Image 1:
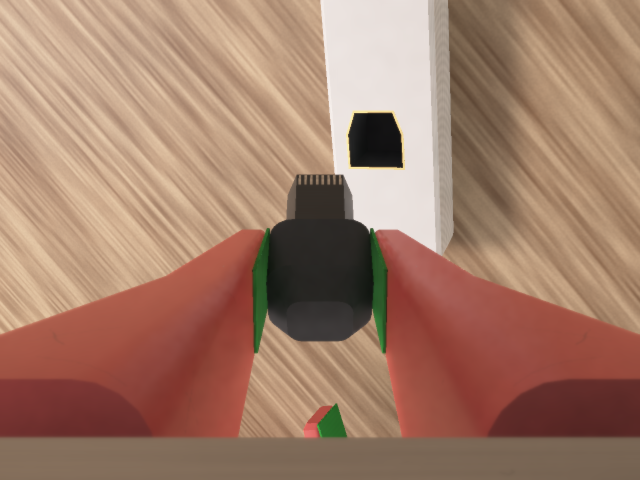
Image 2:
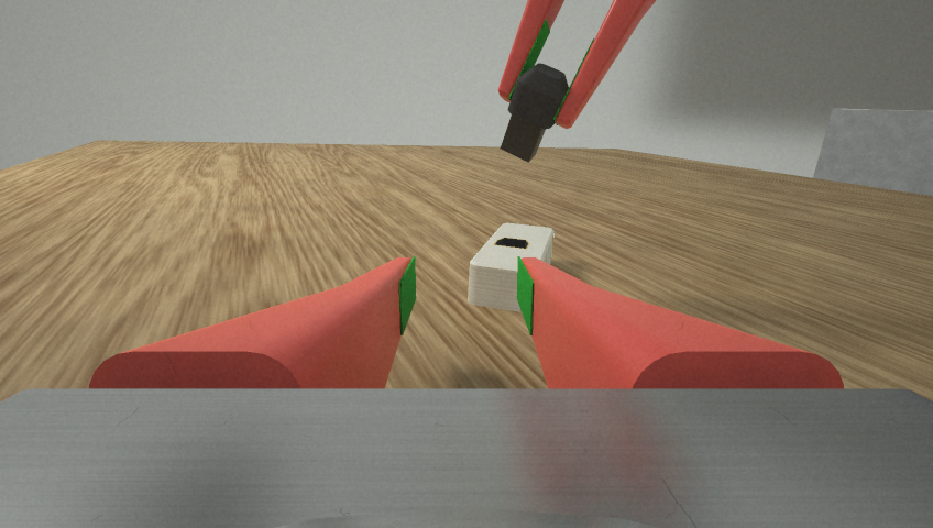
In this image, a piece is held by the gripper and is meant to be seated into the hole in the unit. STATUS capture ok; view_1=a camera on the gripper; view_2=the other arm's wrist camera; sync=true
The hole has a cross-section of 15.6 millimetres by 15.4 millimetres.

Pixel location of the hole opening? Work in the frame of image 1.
(374, 140)
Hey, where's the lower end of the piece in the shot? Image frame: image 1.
(319, 200)
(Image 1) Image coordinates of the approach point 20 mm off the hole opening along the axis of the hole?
(352, 160)
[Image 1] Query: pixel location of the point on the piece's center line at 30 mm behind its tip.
(319, 294)
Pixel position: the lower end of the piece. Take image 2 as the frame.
(520, 150)
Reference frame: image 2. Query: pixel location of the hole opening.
(512, 242)
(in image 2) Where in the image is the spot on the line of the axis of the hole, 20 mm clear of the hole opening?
(516, 202)
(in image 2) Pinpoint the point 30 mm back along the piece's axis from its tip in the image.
(542, 88)
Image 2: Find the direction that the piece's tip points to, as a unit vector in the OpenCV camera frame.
[-0.25, 0.71, 0.66]
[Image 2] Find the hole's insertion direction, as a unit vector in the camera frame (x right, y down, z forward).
[-0.05, 0.95, 0.32]
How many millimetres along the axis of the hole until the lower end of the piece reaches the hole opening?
45.1 mm
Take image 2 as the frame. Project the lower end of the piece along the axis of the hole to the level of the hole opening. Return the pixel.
(512, 243)
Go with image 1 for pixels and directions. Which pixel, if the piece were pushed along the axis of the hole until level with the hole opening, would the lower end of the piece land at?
(375, 147)
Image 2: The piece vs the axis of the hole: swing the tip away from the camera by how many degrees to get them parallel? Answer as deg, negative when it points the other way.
-23
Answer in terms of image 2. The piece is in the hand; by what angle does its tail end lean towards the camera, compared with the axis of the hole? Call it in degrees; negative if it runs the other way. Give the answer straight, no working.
23
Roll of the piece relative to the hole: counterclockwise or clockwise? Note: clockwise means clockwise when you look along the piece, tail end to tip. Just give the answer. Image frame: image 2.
Clockwise
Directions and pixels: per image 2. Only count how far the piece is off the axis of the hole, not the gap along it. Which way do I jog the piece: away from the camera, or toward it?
away
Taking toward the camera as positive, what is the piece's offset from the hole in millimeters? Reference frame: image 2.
2.0 mm
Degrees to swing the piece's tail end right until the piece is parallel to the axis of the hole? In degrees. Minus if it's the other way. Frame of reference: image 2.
-14
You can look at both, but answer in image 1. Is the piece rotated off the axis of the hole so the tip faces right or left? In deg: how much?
Left, 19 deg
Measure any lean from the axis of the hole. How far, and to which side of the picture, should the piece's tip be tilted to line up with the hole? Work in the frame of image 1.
19° to the right
